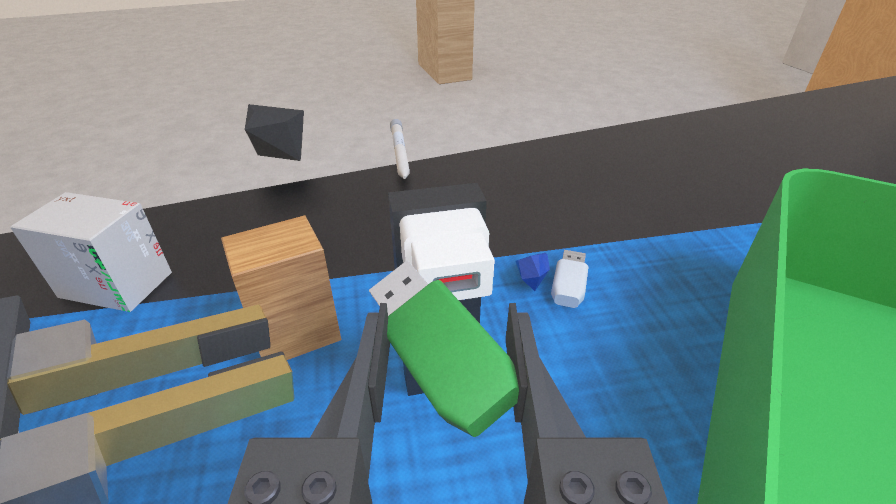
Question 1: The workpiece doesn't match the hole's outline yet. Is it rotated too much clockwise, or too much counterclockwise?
It's rotated too much counterclockwise.
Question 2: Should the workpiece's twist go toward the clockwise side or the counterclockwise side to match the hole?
clockwise
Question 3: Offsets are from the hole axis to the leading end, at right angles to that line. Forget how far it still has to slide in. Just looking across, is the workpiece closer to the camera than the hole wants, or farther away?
closer
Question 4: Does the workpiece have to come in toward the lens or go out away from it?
out
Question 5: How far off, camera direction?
18.1 mm too close to the camera.
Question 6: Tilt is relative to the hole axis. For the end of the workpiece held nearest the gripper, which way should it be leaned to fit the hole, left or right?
left
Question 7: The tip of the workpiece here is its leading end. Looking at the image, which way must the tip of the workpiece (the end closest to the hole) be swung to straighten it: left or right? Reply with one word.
right
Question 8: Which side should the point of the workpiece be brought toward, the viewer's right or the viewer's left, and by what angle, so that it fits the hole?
The viewer's right, 19°
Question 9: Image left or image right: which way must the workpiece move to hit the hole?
Image right
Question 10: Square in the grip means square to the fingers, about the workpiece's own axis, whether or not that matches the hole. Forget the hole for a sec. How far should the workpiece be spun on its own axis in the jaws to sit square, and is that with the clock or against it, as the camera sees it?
24 degrees with the clock
